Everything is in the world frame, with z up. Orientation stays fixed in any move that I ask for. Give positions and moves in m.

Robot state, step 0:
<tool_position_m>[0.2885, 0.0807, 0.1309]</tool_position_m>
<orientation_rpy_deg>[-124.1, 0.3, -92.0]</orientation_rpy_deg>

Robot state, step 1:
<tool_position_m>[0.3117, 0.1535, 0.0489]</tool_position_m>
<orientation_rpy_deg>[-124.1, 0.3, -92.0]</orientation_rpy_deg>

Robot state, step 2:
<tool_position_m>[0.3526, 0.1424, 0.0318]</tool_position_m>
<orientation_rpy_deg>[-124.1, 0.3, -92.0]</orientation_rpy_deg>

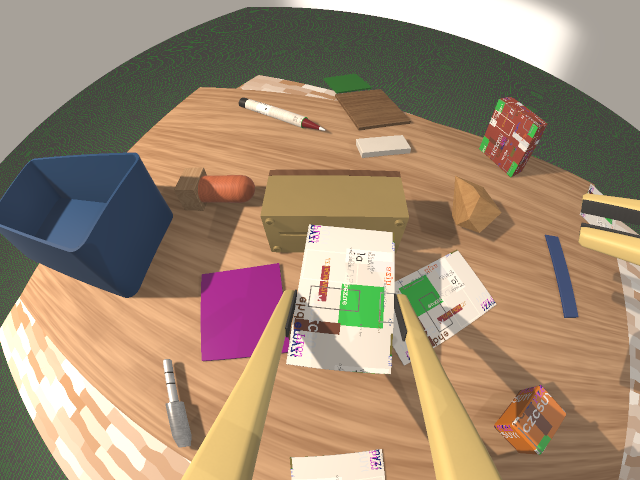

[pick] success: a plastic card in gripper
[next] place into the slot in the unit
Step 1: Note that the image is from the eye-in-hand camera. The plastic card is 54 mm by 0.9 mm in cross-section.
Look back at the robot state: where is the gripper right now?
[0.3526, 0.1424, 0.0318]

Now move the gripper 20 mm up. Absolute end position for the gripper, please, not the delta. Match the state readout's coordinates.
[0.3526, 0.1424, 0.0518]

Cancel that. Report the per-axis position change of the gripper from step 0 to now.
[0.0641, 0.0617, -0.0991]
